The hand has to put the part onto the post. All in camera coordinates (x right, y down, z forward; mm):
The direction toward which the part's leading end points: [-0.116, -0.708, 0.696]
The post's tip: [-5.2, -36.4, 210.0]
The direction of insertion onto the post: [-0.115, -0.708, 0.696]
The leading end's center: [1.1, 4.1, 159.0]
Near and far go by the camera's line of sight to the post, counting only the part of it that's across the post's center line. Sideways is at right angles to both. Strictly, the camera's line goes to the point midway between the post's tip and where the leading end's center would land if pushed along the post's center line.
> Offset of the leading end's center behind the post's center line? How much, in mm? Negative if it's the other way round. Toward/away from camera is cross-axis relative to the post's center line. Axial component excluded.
-8.1

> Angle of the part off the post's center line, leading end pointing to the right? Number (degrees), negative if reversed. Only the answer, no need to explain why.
0

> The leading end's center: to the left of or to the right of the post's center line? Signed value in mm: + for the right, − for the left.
-0.2
